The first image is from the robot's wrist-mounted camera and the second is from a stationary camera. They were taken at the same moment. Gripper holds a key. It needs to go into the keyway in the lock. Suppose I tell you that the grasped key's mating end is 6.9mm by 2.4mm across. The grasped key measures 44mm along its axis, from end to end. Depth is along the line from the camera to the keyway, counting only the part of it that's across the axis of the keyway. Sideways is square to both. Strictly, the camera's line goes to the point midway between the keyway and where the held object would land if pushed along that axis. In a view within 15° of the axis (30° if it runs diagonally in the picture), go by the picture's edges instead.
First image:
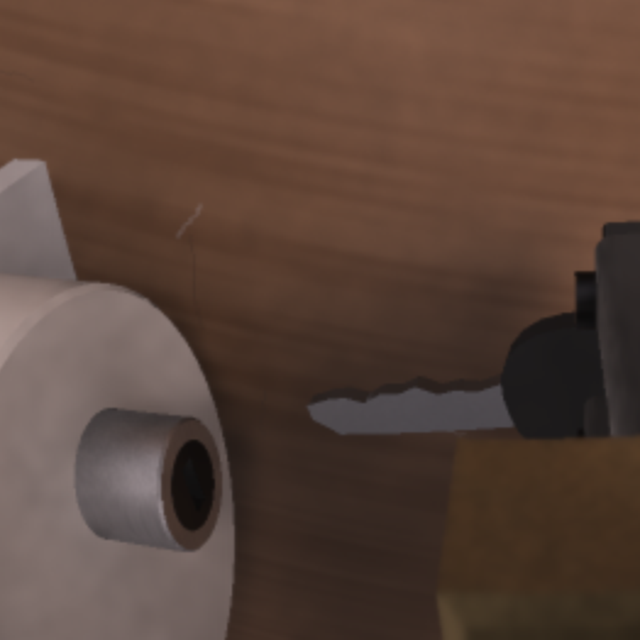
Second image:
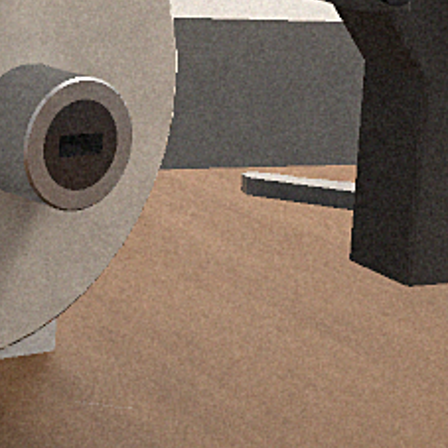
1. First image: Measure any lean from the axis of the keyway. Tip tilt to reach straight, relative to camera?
8.1° toward the camera.
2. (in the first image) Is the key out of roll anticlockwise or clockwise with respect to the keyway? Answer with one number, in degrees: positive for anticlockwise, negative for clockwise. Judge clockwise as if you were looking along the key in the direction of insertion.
-0.5
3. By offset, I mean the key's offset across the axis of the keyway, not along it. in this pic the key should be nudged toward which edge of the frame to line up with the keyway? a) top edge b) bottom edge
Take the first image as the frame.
b
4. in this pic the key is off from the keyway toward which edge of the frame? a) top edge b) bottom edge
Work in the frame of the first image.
a
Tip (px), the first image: [313, 407]
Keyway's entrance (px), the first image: [193, 485]
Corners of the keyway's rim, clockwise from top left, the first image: [189, 457], [205, 498], [197, 512], [181, 470]
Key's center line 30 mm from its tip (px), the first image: [554, 393]
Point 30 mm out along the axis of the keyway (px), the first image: [417, 500]
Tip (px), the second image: [246, 181]
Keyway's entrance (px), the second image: [80, 144]
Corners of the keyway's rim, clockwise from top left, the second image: [59, 135], [103, 132], [101, 154], [58, 157]
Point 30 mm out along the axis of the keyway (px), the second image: [228, 188]
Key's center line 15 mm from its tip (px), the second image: [337, 194]
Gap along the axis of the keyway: 19.1 mm
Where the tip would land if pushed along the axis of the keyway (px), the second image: [154, 154]
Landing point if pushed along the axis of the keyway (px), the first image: [172, 397]
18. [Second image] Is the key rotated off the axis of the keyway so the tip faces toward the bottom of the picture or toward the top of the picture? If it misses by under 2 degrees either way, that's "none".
Down
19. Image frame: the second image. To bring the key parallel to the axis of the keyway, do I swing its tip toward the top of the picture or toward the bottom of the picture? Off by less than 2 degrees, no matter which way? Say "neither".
Up
